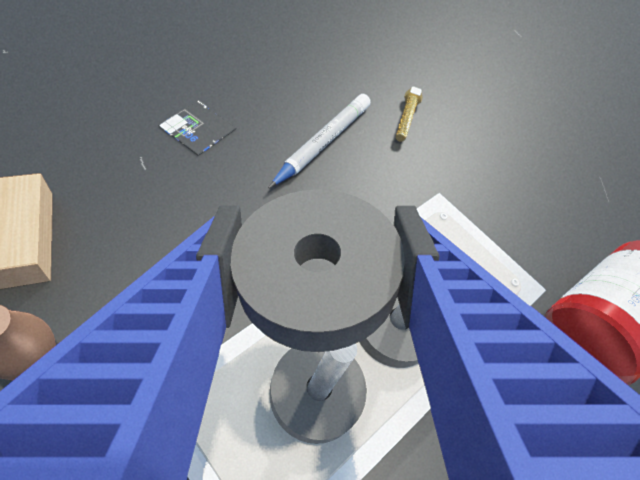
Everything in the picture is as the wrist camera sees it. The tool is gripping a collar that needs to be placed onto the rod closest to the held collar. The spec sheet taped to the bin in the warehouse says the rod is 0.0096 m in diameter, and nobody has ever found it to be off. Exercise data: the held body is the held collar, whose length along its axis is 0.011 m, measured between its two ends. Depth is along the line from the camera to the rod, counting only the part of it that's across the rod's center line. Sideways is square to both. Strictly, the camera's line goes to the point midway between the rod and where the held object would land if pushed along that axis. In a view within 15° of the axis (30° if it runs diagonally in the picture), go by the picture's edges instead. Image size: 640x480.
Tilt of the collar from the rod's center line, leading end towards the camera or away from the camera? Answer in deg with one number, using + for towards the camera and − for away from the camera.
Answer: 1
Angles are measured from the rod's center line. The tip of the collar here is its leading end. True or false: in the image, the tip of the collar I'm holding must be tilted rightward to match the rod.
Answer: False
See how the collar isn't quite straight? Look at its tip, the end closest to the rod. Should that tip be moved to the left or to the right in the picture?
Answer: Left
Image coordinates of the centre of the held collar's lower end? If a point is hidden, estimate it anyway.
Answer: (317, 276)
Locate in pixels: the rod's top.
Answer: (343, 348)
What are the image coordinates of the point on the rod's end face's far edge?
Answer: (348, 336)
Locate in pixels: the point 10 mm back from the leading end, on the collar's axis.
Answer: (317, 254)
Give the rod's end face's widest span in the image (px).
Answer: 29
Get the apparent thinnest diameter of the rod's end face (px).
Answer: 27
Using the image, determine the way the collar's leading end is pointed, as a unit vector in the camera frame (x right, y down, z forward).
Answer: [0.01, 0.62, 0.79]
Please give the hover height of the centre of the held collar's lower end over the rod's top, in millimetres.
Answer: 41
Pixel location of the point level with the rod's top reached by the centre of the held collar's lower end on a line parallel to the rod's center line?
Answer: (299, 331)
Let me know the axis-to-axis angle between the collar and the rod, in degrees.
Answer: 10
